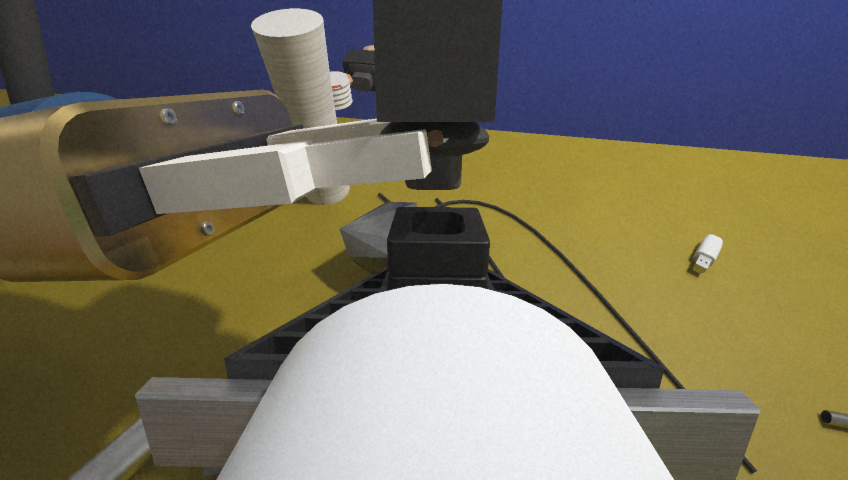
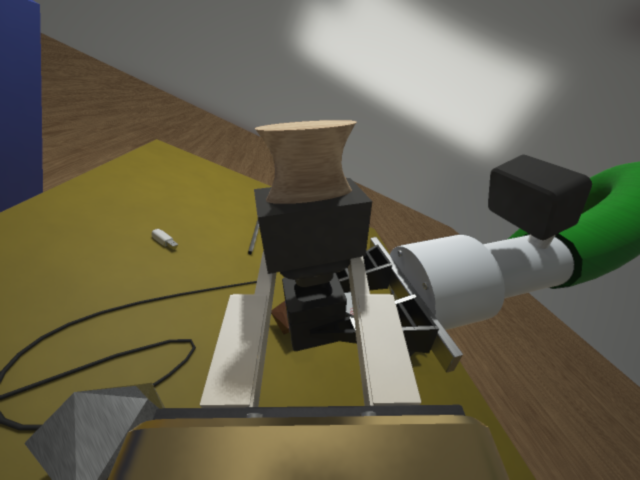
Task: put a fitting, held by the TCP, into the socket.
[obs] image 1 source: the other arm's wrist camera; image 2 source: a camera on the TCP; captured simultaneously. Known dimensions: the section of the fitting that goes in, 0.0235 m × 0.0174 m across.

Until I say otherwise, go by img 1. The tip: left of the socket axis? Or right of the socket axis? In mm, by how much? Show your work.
Tip at (432, 181), socket at (437, 222)
Gap along the axis ≈ 13.7 mm
Pushed straight in, it lands at (432, 222)
Its miss has a component of 5.6 px left
Scale that way ≈ 2.96 px/mm
Offset = 5.6 / 2.96 = 1.9 mm
So: left, 1.9 mm

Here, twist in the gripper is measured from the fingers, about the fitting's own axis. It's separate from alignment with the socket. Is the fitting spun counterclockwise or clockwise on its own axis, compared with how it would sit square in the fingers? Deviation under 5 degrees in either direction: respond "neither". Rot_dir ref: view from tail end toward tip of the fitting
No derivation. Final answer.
counterclockwise

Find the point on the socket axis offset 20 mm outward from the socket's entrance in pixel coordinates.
(438, 162)

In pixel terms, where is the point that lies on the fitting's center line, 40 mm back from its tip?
(434, 46)

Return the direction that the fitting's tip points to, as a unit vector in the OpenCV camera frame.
[0.00, 0.94, 0.35]

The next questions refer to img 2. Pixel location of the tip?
(313, 275)

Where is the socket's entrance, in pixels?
(313, 288)

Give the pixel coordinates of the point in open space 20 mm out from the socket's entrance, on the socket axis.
(312, 265)

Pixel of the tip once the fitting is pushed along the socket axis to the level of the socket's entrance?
(313, 290)
